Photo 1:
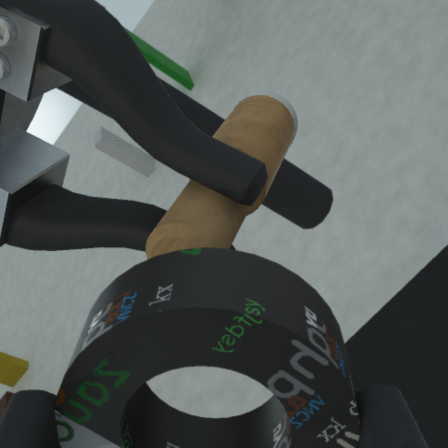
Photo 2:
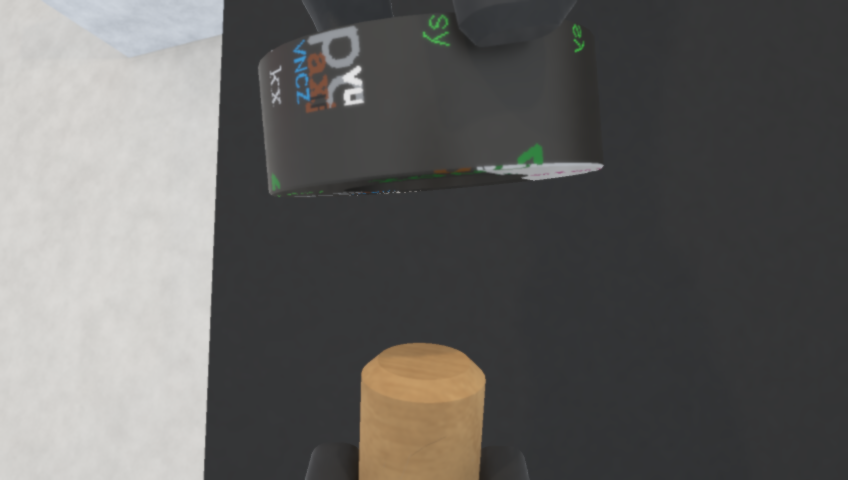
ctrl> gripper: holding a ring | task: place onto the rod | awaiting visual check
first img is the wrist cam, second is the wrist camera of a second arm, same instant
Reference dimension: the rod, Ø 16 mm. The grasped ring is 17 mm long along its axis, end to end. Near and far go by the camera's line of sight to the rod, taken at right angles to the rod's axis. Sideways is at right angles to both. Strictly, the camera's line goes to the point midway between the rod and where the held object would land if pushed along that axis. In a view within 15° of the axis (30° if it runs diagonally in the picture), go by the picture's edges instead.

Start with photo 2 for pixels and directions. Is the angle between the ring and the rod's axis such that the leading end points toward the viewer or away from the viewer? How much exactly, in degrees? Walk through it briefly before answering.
If it were straight, the ring would be seen about 82° from end-on
It's seen about 93° from end-on
Its rear end leans 93 - 82 = 11° away from the viewer, so its leading end points toward the viewer
Answer: 11 degrees toward
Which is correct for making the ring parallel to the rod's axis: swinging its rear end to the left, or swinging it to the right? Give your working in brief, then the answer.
Leading end at (435, 183)
10 mm back along its center line: (430, 113)
If it were straight, that would be at (439, 112)
The difference has a component of 9.0 px to the left
At about 7.12 px/mm, that's 9.0 / 7.12 = 1.3 mm
Its rear end leans asin(1.3 / 10) = 7° that way, so its leading end points to the right
Answer: right
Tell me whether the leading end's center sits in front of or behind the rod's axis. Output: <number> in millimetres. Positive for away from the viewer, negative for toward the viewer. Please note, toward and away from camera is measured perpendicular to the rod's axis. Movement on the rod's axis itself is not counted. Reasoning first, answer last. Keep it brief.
Photo 2: leading end at (435, 183), rod at (424, 360)
Photo 1: leading end at (212, 361), rod at (178, 262)
Let g be the gap along the axis, d the offset away from photo 2's camera, and s the offset to the right in photo 2
s ≈ 0.5 mm
In photo 2 it looks 24.8 mm out along the axis: 0.92 g + 0.39 d = 24.8
In photo 1 it looks 14.3 mm across the axis (right is positive): 0.99 d + 0.13 s = 14.3
Solving: g = 20.9 mm, d = 14.4 mm
Answer: 14.4
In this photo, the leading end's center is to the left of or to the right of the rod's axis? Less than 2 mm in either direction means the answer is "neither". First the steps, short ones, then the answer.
Leading end at (435, 183), rod at (424, 360)
Gap along the axis ≈ 20.9 mm
Pushed straight on, it lands at (429, 322)
Its miss has a component of 3.3 px to the right
Scale that way ≈ 7.2 px/mm
Offset = 3.3 / 7.2 = 0.5 mm
Answer: neither
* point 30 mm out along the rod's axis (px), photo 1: (119, 357)
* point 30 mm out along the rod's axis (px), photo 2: (435, 125)
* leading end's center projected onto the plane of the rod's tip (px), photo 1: (241, 294)
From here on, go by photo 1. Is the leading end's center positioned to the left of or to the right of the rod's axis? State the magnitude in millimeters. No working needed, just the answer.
14.4 mm right
